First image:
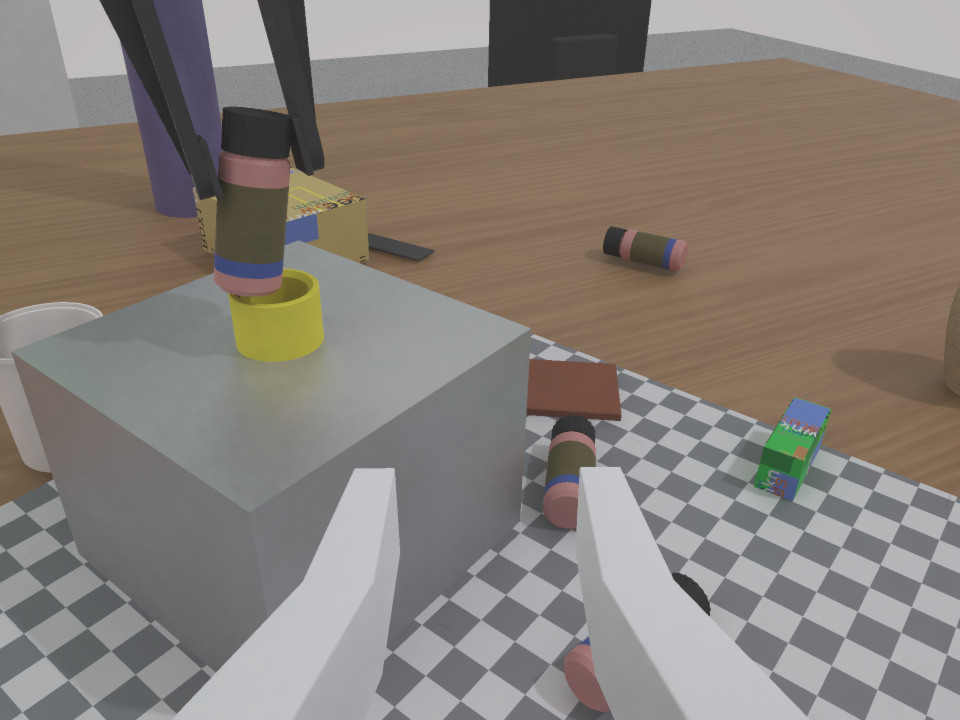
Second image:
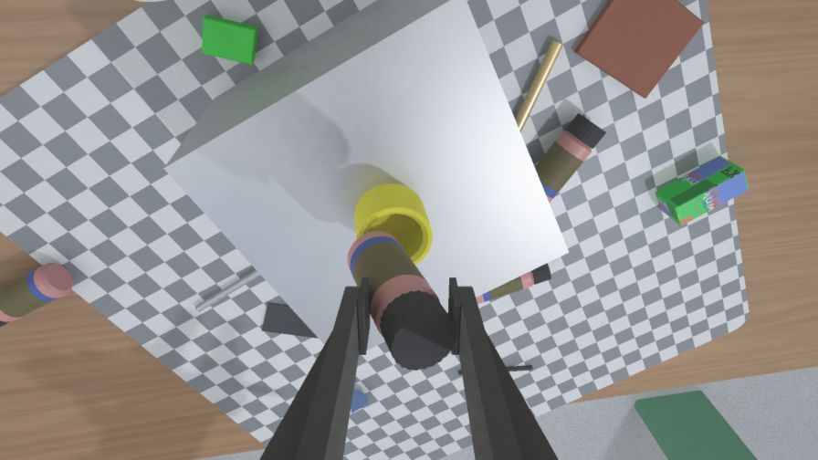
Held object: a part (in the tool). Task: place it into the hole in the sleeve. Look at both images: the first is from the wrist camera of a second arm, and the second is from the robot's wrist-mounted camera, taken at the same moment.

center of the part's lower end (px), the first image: (247, 287)
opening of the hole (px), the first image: (273, 286)
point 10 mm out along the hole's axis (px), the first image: (270, 259)
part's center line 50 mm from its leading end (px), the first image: (256, 134)
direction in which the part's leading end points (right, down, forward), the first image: [-0.16, 0.92, 0.36]
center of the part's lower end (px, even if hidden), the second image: (373, 254)
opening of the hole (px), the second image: (395, 241)
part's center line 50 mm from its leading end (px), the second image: (416, 328)
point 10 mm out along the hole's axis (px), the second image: (398, 255)
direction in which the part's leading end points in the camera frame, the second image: [-0.33, -0.41, 0.85]
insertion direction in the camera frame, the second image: [-0.14, -0.52, 0.84]
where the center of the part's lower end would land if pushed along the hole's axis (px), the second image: (372, 250)
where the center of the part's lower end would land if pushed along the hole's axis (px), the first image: (248, 295)
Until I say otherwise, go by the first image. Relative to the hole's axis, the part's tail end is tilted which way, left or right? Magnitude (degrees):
right, 11 deg
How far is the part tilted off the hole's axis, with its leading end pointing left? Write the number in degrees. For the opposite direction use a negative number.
11
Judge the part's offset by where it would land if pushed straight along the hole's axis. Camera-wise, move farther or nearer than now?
Farther
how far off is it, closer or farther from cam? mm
closer, 5 mm
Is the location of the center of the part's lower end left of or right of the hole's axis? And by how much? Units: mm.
left, 8 mm
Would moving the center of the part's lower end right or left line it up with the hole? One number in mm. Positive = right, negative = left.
8
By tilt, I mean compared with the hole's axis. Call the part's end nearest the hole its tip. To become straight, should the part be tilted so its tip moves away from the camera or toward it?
It should be tilted so its tip moves away from the camera.
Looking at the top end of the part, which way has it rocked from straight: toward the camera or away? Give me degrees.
Away from the camera, 7°
